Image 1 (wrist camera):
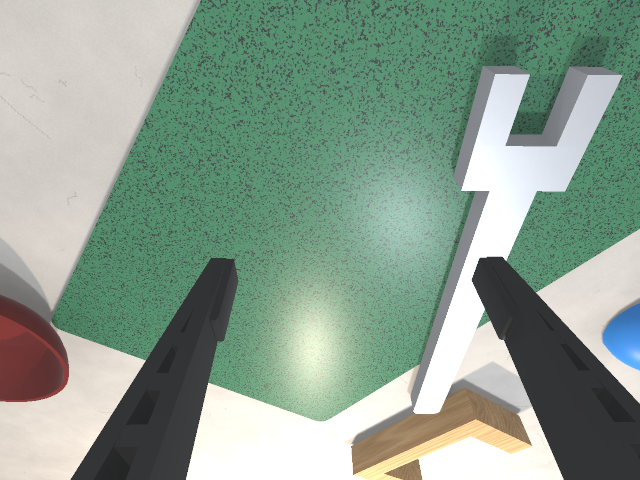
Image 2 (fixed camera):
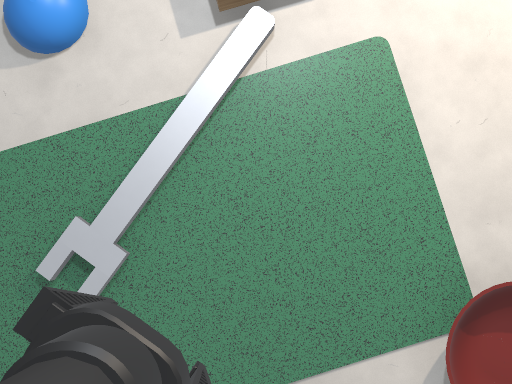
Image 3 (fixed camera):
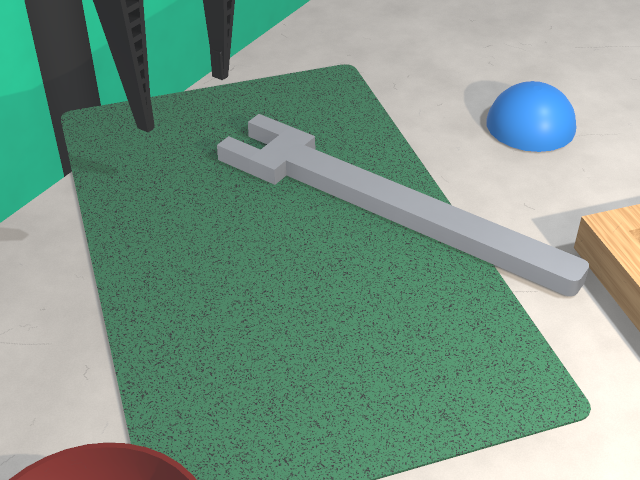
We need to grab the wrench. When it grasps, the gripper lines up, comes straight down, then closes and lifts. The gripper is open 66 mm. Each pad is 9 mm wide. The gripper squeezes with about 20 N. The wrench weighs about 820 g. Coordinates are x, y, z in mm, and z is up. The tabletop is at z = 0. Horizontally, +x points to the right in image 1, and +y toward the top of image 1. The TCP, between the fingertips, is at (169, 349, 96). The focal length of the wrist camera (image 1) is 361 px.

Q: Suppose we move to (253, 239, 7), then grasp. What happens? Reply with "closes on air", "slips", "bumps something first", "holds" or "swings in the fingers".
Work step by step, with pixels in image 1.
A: Open fingertips: (412, 299) and (512, 299)
Their height above the table: 7 mm
Way in: clear.
The fingers overlap it by 6 mm from their tips.
Width at the pads: 23 mm
Once gripped, the pads press on it head-on.
Weight: about 820 g
Center of mass: (469, 285), 12 mm horizontally from the middle of where it's gripped
The pads can hold that.
Answer: holds
